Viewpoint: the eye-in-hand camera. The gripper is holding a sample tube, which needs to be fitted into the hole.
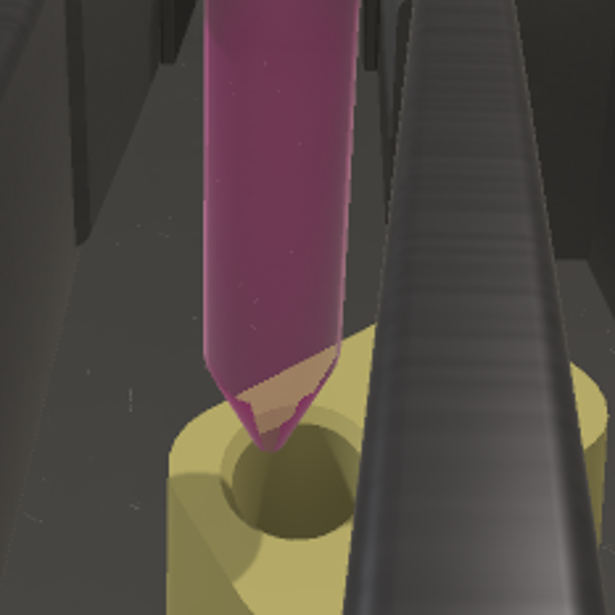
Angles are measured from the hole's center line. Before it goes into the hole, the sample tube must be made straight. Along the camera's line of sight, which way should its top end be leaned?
Away from the camera

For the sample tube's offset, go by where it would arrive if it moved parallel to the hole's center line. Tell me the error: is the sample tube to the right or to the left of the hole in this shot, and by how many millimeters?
To the left, 4.8 millimeters

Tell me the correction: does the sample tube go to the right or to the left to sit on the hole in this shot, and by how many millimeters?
To the right, 4.8 millimeters

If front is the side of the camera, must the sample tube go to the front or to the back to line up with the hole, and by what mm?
To the back, 3.0 mm.

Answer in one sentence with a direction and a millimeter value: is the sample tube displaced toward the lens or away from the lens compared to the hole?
It is displaced 3.0 mm toward the lens.

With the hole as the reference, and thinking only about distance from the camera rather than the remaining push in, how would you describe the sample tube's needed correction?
Further from the camera
